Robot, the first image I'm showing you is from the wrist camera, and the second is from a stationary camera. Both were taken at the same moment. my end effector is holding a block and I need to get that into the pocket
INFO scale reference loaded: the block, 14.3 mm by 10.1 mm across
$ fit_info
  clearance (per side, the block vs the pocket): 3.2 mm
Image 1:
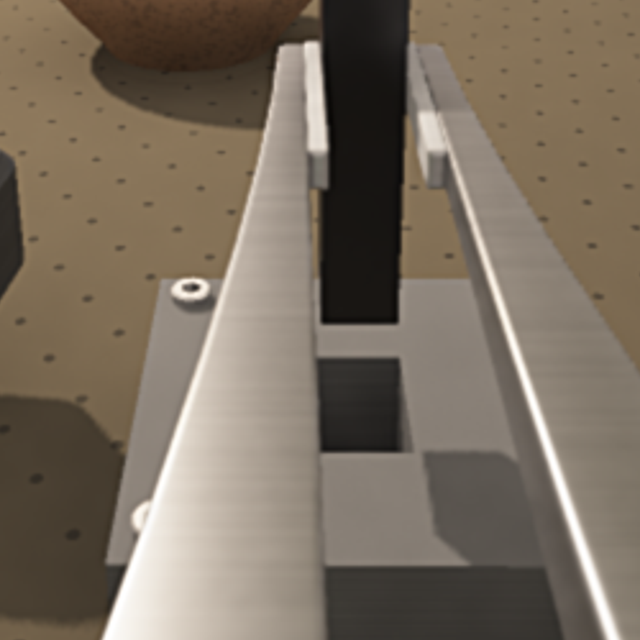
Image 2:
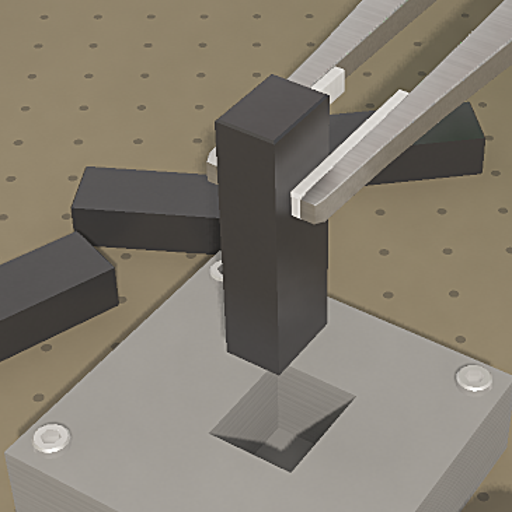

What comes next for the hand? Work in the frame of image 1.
It's lined up and straight, so slide it straight in.
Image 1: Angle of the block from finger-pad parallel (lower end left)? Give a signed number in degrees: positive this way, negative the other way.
0
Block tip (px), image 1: (356,295)
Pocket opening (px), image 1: (347,402)
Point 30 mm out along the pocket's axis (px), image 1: (351,212)
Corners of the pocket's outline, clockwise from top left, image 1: (288,357), (399,357), (414,452), (288,452)
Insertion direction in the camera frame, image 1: [0.01, 0.94, 0.35]
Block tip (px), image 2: (277,339)
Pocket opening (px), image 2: (283,414)
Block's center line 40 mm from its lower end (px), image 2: (273,141)
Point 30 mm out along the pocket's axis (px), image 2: (281,283)
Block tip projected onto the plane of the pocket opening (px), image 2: (279,412)
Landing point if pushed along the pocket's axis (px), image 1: (354,401)
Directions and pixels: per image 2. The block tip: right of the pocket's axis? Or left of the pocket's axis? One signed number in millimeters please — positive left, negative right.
+0.8
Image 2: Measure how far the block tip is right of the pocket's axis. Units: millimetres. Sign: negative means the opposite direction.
-0.8
